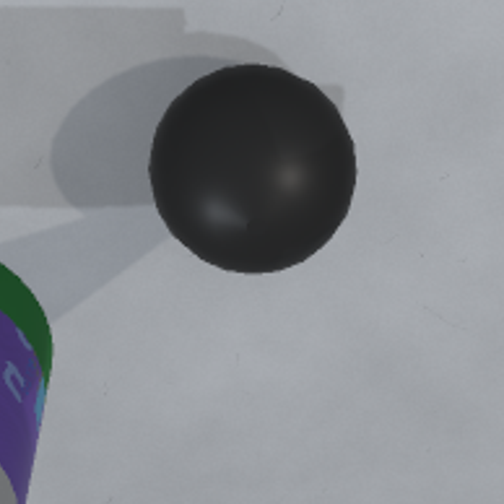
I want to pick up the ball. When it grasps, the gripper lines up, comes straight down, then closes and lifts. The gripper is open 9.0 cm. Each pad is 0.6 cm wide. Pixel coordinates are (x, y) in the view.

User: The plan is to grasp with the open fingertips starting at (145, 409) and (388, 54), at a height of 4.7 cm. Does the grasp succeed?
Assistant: No
